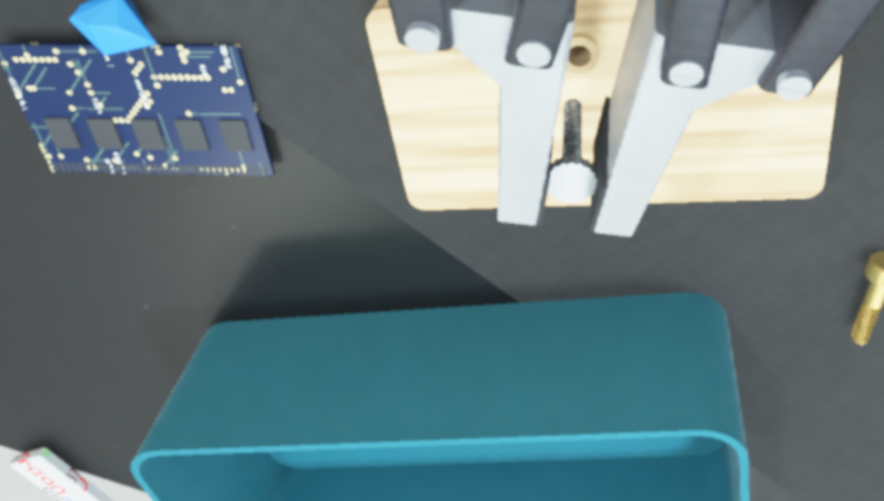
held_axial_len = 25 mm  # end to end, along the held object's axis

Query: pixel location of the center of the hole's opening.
(579, 56)
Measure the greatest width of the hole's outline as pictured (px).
24
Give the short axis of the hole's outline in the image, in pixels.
22
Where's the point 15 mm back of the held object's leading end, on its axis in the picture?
(572, 149)
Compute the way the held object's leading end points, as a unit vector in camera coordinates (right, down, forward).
[0.04, -0.67, 0.74]
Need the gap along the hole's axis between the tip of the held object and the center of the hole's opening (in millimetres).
17
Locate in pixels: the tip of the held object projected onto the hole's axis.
(575, 93)
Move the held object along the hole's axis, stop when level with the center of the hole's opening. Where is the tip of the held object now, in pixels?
(576, 67)
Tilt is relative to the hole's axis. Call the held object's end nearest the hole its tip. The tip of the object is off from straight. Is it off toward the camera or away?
toward
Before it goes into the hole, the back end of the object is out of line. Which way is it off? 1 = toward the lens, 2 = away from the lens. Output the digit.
2
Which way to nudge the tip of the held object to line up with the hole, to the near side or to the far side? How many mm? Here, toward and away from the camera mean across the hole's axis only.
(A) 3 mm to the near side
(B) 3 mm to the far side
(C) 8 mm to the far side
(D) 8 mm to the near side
A
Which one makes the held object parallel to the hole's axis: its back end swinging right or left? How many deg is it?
2° left
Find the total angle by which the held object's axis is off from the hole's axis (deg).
5
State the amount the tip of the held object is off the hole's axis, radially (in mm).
3
